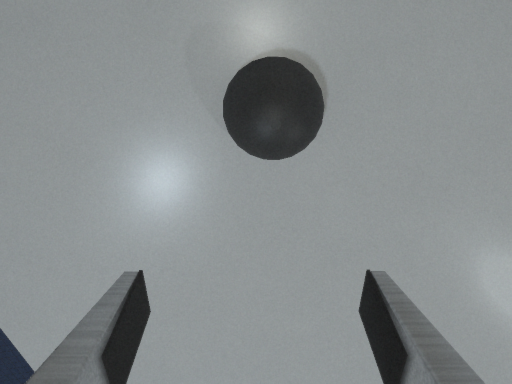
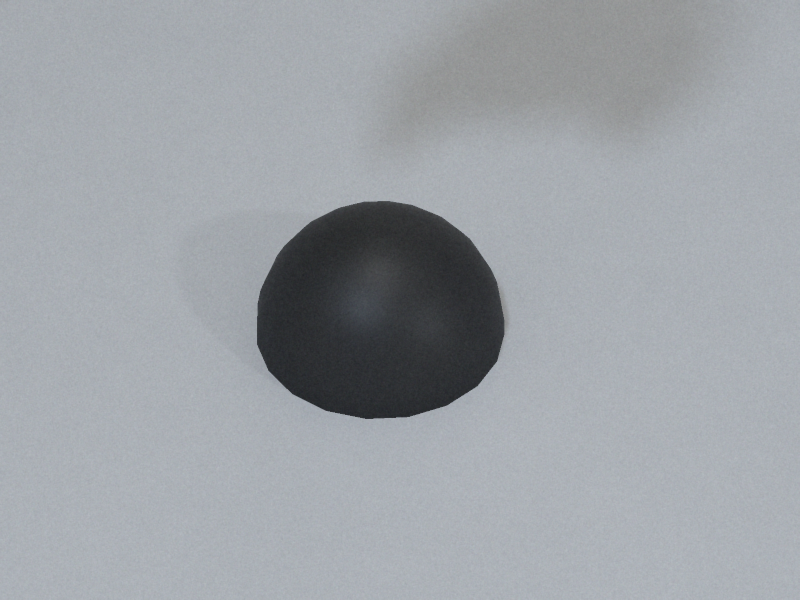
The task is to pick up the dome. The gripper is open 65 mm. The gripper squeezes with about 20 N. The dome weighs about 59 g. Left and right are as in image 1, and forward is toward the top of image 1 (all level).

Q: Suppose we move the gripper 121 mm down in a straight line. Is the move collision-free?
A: Yes.
